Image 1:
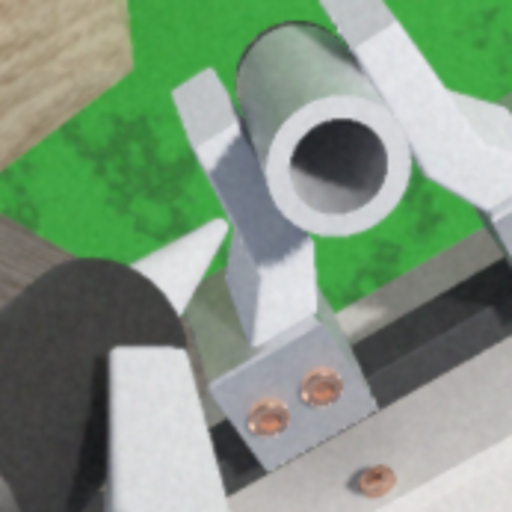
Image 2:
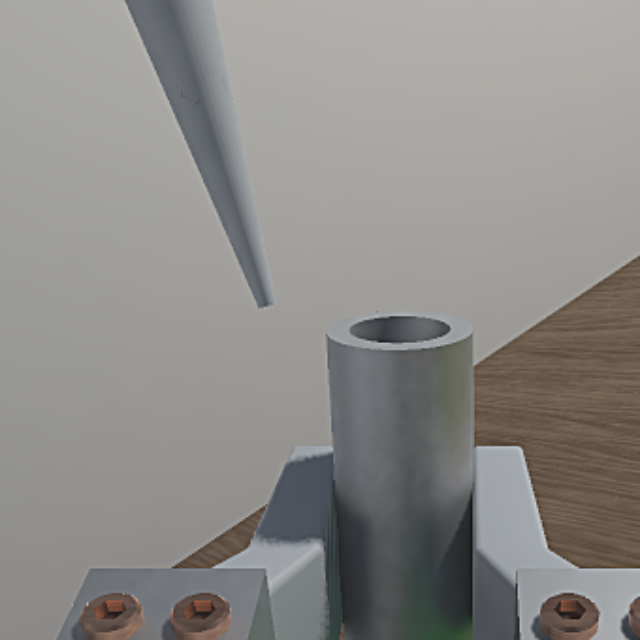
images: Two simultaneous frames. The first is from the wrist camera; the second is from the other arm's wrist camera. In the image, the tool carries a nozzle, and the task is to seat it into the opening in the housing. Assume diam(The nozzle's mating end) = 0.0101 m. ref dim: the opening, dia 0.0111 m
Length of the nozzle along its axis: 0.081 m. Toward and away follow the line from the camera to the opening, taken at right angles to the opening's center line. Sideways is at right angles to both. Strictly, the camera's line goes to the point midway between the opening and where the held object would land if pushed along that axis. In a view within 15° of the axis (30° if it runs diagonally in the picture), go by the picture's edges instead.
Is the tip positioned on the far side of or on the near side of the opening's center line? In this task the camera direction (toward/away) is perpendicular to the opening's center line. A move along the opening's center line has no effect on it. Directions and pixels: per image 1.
Far side

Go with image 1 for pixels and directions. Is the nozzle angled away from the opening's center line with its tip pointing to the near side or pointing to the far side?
Far side

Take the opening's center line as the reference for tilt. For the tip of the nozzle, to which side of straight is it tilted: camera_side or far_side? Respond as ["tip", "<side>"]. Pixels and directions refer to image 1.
["tip", "far_side"]

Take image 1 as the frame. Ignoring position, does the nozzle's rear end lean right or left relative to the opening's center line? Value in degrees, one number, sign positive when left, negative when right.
+18

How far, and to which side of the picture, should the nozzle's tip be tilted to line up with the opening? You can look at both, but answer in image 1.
18° to the left

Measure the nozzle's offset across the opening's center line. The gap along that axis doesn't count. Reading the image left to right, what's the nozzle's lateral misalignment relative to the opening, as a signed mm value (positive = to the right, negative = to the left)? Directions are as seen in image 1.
-15 mm

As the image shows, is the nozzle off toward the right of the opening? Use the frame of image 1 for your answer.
No
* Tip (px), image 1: (218, 227)
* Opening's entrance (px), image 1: (338, 167)
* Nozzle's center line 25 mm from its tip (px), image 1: (151, 294)
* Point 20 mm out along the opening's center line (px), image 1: (366, 220)
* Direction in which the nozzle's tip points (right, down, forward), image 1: [0.34, -0.38, 0.86]
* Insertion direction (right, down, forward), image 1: [0.00, -0.42, 0.91]
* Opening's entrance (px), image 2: (399, 329)
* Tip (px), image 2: (267, 305)
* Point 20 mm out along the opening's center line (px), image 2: (394, 135)
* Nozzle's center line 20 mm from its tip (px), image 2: (208, 120)
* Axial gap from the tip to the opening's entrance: 2 mm
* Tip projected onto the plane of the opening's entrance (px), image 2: (269, 324)
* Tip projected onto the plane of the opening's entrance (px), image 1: (217, 222)

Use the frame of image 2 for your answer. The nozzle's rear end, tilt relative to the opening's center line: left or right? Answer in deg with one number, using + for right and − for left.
-14

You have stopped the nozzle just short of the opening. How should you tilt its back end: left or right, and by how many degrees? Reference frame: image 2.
Right, 14°

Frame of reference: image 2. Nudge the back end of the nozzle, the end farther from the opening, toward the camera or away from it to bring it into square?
Toward the camera

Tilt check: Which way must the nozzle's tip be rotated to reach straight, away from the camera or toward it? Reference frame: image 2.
The tip must be rotated 14° away from the camera.
